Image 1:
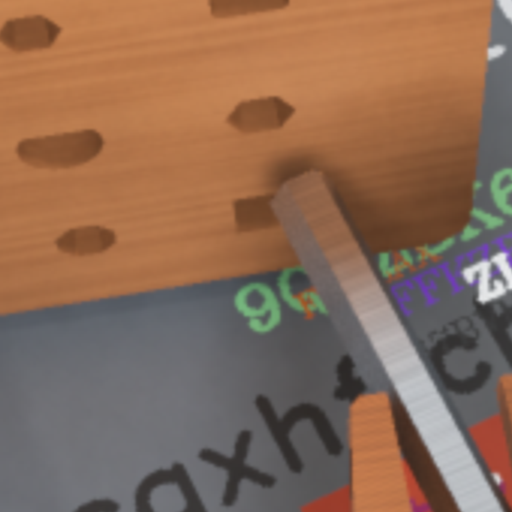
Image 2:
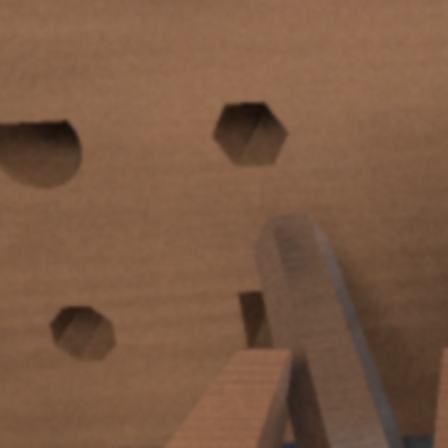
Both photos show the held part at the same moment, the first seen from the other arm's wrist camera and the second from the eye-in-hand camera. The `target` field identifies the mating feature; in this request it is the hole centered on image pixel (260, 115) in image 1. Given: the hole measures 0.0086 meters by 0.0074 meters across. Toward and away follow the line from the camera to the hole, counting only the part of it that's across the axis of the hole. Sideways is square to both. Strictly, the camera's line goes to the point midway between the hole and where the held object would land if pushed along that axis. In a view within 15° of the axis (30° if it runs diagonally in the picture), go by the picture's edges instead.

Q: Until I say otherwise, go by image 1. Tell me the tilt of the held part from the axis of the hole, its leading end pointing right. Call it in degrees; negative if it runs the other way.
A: -15
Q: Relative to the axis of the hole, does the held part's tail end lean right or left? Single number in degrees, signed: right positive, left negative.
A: 15
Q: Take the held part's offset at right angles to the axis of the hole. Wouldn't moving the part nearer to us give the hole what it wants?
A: Yes
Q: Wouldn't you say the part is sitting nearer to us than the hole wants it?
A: No
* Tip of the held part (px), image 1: (300, 190)
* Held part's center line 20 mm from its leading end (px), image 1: (371, 322)
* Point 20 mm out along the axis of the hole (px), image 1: (287, 265)
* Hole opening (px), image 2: (249, 134)
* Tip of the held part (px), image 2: (291, 244)
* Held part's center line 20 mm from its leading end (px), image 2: (314, 323)
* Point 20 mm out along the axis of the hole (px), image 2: (211, 209)
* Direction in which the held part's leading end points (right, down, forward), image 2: [-0.26, -0.41, 0.87]
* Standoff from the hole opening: 4.5 mm
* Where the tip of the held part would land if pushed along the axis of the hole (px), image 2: (297, 226)
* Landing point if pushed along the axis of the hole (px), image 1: (294, 158)
